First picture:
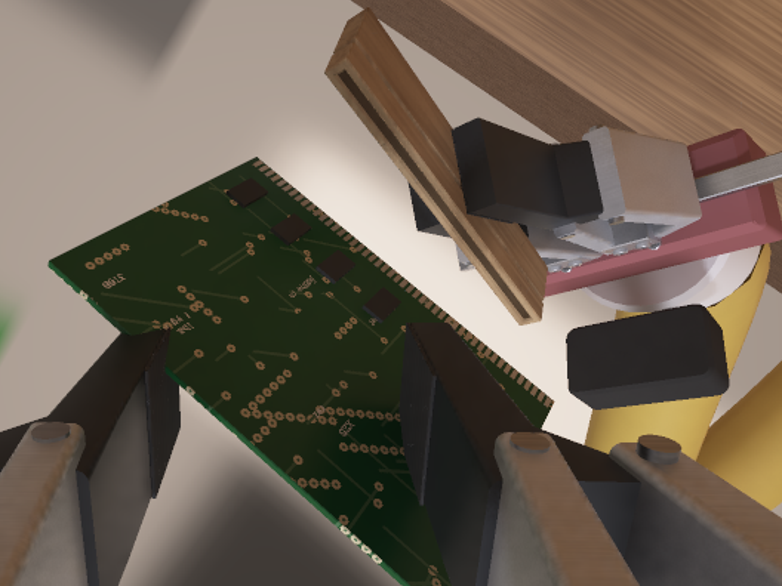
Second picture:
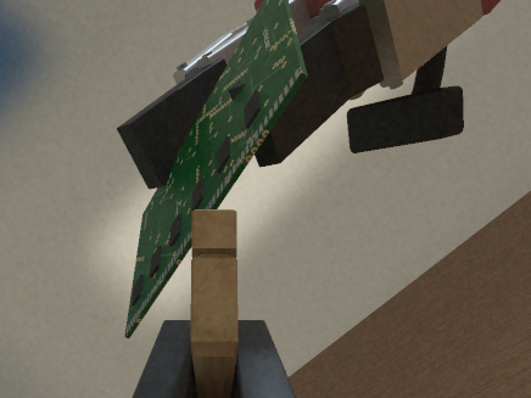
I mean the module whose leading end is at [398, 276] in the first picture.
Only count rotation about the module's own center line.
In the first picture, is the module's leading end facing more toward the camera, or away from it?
Away
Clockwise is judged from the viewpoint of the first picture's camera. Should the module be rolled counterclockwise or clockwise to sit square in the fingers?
Counterclockwise
